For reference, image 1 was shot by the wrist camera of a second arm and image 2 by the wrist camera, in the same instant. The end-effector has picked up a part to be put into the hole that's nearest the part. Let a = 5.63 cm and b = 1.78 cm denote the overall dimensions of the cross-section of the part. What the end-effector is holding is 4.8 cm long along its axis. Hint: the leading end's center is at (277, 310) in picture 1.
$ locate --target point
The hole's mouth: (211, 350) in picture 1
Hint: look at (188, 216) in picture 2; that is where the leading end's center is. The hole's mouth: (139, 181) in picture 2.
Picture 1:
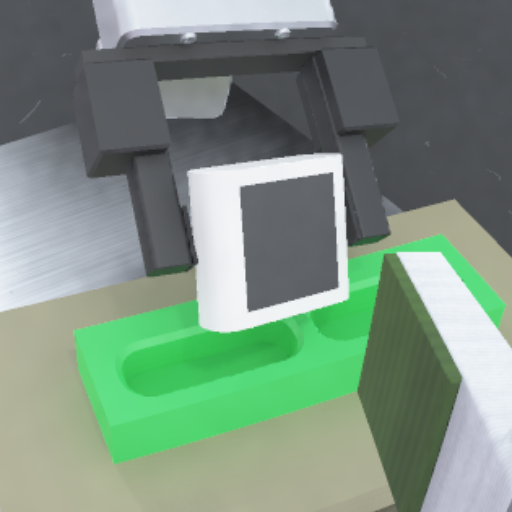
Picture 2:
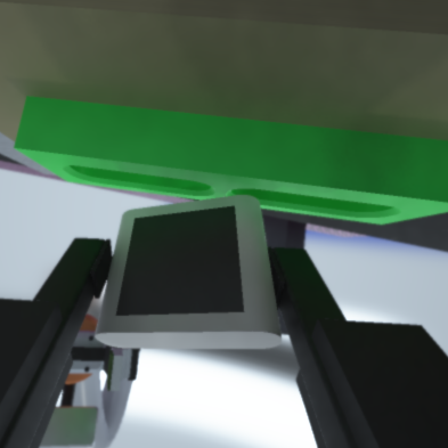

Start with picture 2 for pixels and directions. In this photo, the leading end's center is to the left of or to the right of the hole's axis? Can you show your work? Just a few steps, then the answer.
Leading end at (188, 216), hole at (139, 181)
Gap along the axis ≈ 11.2 mm
Pushed straight in, it lands at (192, 189)
Its miss has a component of 53.8 px to the right
Scale that way ≈ 2.42 px/mm
Offset = 53.8 / 2.42 = 22.2 mm
Answer: Right
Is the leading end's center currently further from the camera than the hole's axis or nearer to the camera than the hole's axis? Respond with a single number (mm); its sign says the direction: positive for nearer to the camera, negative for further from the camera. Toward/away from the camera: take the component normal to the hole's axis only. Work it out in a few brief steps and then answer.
Picture 2: leading end at (188, 216), hole at (139, 181)
Picture 1: leading end at (277, 310), hole at (211, 350)
Let g be the gap along the axis, d the offset away from picture 2's camera, and s the offset to the right in picture 2
s ≈ 22.3 mm
In picture 2 it looks 9.9 mm out along the axis: 0.97 g + 0.24 d - 0.02 s = 9.9
In picture 1 it looks 13.6 mm out along the axis: 0.68 g - 0.7 d + 0.19 s = 13.6
Solving: g = 11.3 mm, d = -2.4 mm
Answer: 2.4
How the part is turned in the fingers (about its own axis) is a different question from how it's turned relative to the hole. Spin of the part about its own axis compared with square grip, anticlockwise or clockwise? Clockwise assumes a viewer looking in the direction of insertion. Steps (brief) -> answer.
Across its leading end, its midline runs from (124, 223) to (260, 207)
Square in the fingers, that would run from (120, 213) to (258, 219)
So it's rolled about 15° anticlockwise
Answer: Anticlockwise
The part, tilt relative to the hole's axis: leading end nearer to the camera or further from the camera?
Further
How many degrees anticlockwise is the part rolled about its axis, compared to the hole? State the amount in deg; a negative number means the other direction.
15
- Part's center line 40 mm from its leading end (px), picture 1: (270, 187)
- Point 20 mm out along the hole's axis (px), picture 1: (213, 306)
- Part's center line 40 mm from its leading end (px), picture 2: (184, 314)
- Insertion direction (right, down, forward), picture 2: [0.15, -0.98, 0.15]
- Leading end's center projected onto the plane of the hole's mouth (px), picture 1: (274, 335)
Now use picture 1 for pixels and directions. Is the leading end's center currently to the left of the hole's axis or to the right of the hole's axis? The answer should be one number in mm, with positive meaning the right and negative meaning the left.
20.4
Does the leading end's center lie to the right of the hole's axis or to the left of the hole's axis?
Right
